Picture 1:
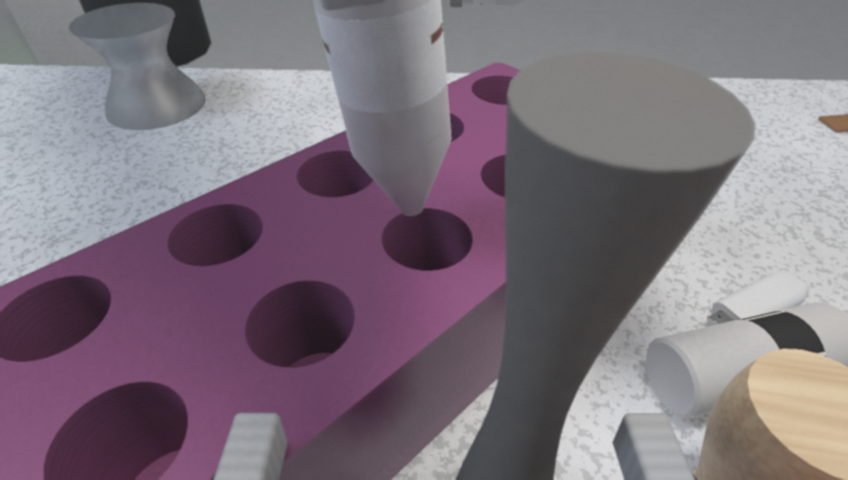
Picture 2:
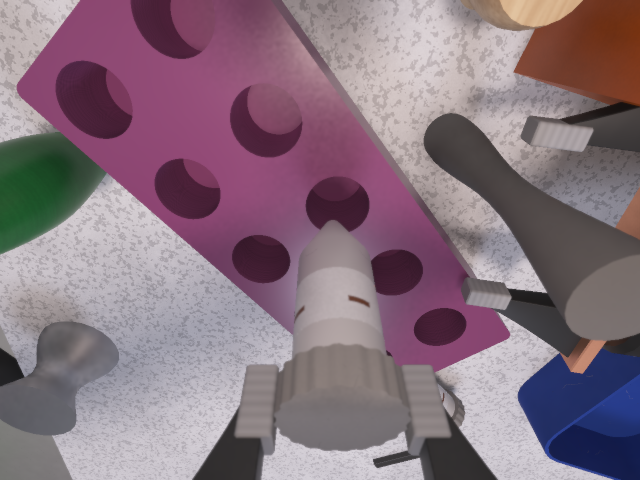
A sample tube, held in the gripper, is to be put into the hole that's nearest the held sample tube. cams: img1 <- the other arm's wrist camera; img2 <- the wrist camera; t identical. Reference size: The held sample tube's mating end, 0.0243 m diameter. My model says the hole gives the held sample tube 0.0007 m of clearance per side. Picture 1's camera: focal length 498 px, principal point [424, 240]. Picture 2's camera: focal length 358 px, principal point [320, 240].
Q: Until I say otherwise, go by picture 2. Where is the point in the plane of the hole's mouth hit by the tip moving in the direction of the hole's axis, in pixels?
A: [332, 215]
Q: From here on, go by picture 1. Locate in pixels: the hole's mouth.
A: [427, 237]
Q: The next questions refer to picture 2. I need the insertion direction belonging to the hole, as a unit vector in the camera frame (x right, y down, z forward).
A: [0.01, -0.51, 0.86]
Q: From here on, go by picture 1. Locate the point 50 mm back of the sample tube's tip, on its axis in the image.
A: [381, 21]
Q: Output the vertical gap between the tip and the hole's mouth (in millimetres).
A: 9.2 mm
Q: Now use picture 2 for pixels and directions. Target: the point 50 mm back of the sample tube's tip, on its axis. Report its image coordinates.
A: [337, 332]
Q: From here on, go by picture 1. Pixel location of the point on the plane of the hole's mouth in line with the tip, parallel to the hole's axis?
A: [412, 233]
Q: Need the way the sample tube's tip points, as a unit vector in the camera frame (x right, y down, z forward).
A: [0.11, 0.70, 0.70]
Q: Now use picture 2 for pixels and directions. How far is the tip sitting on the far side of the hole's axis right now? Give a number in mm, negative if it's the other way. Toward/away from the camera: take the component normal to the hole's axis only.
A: 3.9
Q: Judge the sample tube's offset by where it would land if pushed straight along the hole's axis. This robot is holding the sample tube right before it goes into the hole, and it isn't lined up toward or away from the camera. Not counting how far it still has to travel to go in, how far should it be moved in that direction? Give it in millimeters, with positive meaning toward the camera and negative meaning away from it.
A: +3.9 mm
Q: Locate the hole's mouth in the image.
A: [337, 206]
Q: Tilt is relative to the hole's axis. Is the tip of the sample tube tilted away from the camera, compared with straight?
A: No
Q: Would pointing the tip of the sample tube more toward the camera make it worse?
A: Yes
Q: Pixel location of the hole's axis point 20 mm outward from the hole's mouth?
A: [339, 231]
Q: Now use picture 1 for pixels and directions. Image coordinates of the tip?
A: [411, 208]
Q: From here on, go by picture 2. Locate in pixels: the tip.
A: [332, 226]
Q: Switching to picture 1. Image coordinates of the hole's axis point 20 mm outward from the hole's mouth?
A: [428, 180]
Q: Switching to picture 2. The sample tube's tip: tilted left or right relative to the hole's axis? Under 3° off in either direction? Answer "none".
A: none
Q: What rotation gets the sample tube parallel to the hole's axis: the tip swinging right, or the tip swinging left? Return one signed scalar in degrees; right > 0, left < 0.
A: 0
